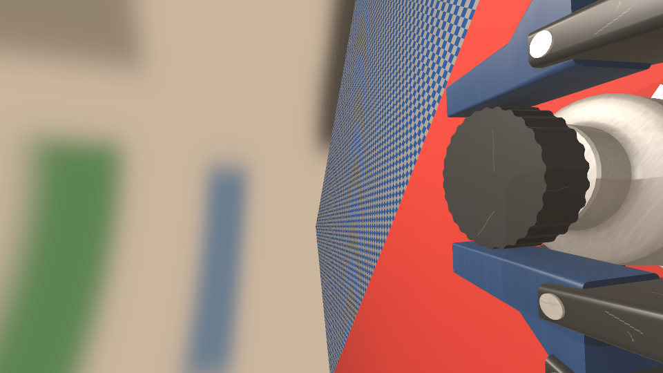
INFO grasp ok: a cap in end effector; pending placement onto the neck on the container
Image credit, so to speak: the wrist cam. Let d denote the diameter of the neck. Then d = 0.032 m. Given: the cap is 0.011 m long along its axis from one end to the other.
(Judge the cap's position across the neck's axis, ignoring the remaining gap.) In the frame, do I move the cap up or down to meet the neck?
up

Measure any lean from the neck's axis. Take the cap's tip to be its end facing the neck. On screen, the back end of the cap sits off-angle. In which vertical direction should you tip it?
Up

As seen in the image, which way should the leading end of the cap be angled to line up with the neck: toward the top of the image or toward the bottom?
bottom

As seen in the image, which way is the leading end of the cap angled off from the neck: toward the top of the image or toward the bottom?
top

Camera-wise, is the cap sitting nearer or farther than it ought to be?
nearer

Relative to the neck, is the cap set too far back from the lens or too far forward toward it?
Too far forward toward the lens, 3.8 mm.

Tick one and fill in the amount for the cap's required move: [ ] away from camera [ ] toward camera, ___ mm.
Away from camera, 3.8 mm
